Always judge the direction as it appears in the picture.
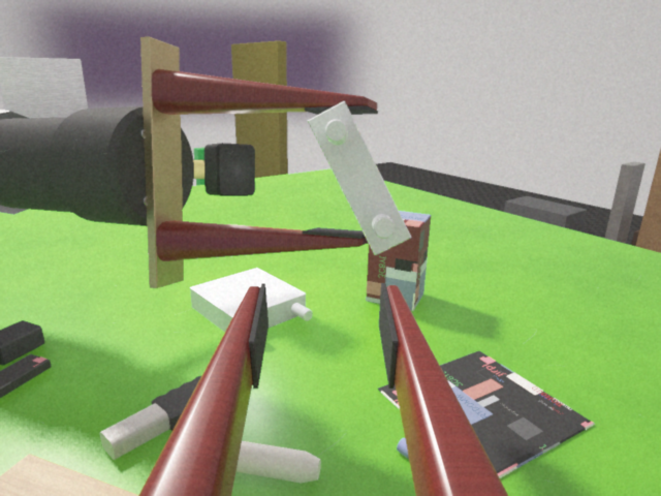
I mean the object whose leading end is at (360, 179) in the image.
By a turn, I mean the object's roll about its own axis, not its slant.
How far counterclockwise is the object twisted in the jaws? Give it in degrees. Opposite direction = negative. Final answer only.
29

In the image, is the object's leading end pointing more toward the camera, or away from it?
toward
